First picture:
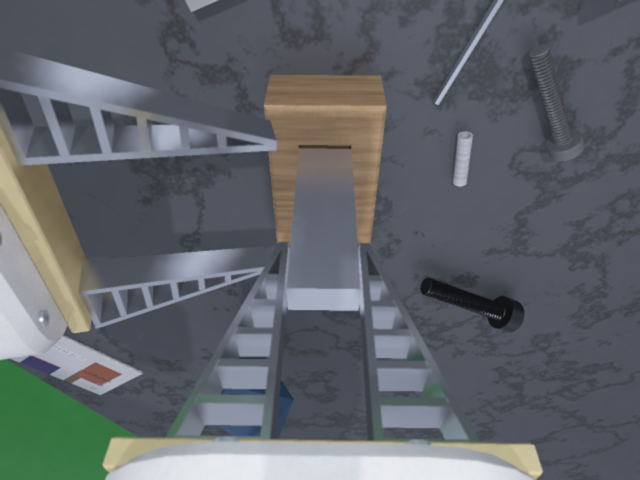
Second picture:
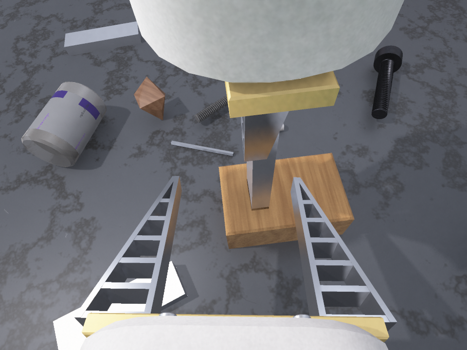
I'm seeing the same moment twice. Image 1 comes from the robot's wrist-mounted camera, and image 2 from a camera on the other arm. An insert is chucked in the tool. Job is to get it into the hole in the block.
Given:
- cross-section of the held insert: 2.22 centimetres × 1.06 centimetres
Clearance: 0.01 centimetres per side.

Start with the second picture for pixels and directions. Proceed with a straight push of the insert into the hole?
Yes. It's lined up and straight, so guide it straight in.

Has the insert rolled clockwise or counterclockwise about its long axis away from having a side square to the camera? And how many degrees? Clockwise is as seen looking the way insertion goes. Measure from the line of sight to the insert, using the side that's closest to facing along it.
Counterclockwise, 12 degrees
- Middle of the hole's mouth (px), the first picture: (324, 156)
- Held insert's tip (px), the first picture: (325, 159)
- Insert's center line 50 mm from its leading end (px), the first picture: (324, 241)
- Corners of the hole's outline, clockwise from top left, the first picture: (298, 145), (351, 145), (350, 166), (299, 166)
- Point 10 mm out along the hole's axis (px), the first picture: (324, 169)
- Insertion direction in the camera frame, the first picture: [0.01, -0.70, 0.71]
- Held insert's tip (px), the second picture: (257, 191)
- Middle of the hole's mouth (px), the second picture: (257, 193)
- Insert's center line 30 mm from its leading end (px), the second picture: (258, 166)
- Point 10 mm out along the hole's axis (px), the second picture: (257, 186)
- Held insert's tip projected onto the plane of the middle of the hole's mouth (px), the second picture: (257, 193)
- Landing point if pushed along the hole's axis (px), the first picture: (325, 156)

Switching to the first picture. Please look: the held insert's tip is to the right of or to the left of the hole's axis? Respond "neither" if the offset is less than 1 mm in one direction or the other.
neither
